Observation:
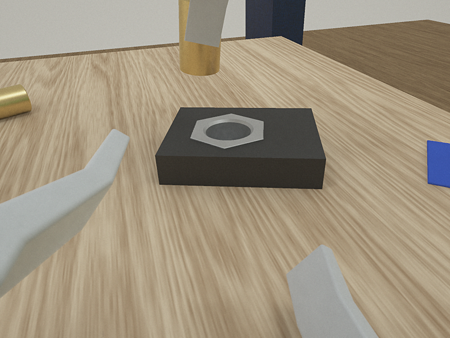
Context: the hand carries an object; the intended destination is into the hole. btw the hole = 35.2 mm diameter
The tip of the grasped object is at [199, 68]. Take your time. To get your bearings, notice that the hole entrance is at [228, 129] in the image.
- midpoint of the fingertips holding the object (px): [201, 37]
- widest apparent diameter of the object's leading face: 40 px
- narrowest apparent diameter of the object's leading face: 15 px
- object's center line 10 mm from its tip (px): [199, 54]
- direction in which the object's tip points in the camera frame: [-0.06, 0.81, 0.59]
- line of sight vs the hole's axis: 65.1 degrees
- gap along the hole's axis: 43.6 mm
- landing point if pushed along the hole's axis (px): [203, 122]
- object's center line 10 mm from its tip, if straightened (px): [198, 54]

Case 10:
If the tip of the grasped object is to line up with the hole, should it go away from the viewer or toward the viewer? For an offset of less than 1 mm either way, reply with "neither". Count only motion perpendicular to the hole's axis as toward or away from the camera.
toward

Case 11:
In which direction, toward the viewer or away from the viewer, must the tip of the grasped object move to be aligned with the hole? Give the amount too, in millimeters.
15.3 mm toward

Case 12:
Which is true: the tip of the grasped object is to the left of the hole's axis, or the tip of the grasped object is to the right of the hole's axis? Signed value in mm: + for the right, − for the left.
-19.5

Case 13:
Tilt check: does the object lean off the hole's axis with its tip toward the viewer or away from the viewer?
away

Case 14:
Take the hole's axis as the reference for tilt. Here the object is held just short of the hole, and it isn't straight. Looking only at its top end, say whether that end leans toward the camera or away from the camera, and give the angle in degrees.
Toward the camera, 5.1°

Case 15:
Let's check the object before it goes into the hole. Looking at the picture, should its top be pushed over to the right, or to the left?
Left

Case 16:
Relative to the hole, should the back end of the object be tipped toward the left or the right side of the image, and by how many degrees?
Toward the left side, 4.8 degrees
